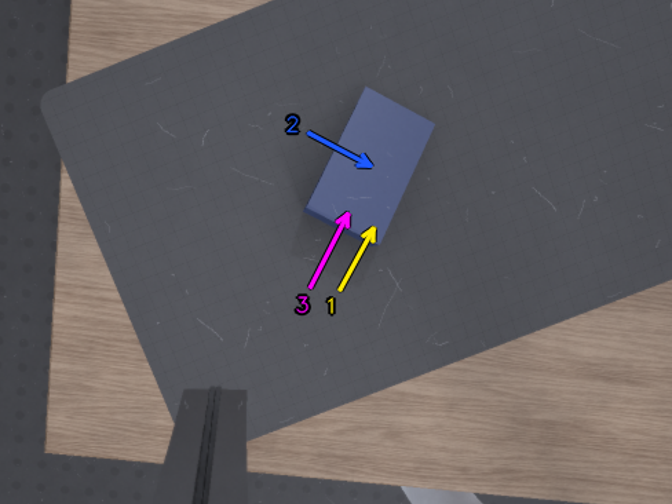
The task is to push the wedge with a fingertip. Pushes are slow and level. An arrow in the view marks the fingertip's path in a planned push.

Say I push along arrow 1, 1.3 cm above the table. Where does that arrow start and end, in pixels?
From [340, 289] to [373, 228]

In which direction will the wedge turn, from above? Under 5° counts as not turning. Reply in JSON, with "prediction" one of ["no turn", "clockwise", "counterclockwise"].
{"prediction": "counterclockwise"}
